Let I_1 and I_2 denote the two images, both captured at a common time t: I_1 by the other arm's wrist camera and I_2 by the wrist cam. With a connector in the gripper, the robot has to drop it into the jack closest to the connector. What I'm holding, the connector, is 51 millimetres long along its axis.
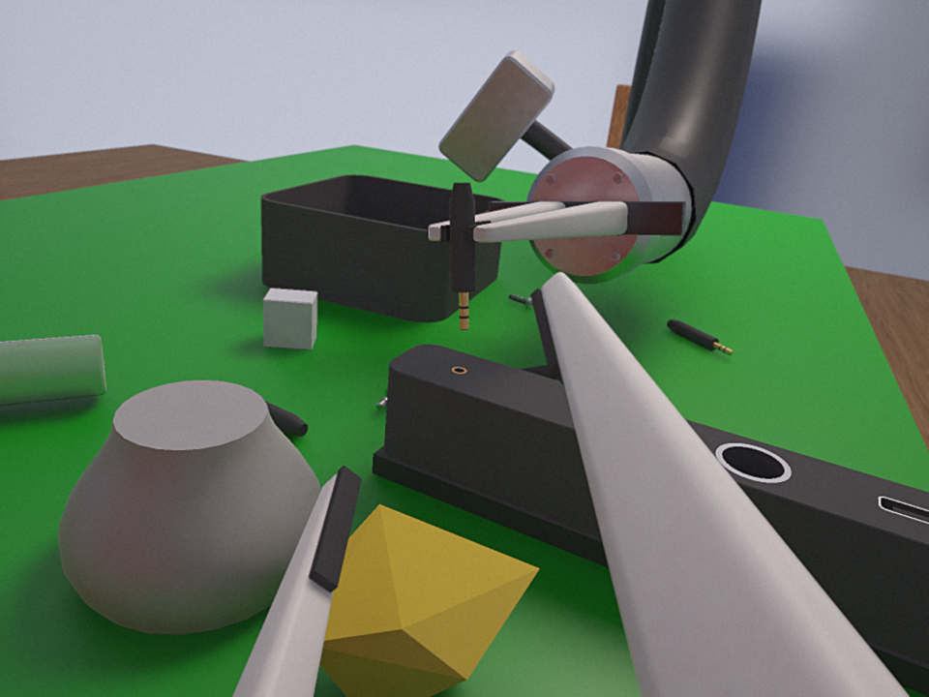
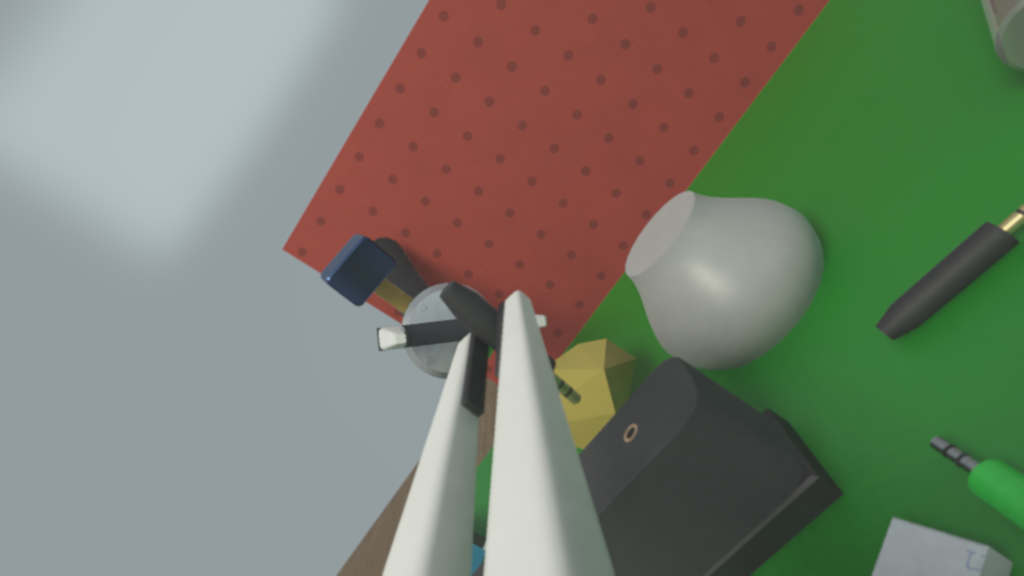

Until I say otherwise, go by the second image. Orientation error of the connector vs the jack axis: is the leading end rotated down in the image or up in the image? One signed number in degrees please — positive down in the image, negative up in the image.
7
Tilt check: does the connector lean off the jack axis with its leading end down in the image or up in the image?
Down
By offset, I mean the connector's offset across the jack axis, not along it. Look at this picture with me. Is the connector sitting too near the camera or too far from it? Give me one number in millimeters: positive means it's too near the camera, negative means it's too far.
-3 mm
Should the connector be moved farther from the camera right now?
No
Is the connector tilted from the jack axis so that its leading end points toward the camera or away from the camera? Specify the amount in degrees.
Away, 10°
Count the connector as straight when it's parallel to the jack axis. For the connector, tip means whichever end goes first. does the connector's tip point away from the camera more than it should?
yes
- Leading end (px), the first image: (464, 329)
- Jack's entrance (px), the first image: (459, 370)
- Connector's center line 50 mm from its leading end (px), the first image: (461, 186)
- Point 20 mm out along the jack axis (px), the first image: (464, 320)
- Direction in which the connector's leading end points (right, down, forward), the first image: [0.01, 0.97, 0.23]
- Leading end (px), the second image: (577, 400)
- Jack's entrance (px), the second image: (630, 432)
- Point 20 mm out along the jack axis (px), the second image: (575, 397)
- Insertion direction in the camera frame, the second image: [0.82, 0.55, 0.15]
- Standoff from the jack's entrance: 18 mm
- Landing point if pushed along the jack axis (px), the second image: (625, 431)
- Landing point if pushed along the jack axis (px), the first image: (459, 374)
